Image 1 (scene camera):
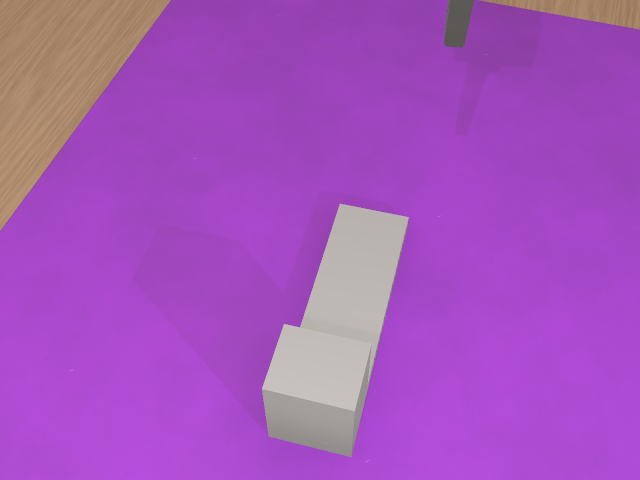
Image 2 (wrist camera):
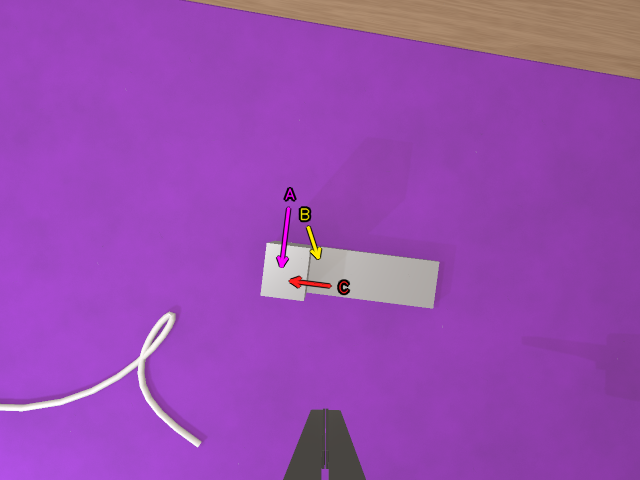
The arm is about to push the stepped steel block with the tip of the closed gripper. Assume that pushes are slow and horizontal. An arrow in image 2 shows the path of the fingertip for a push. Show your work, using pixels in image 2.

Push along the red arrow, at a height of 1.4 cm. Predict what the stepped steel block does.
Center of mass: [321, 271]
Path: [329, 285] to [291, 281]
Looking along the push, its line passes 1.1 cm left of the center of mass.
Pushing on the left turns it clockwise.
Answer: It slides, and turns clockwise by about 10° (seen from above).
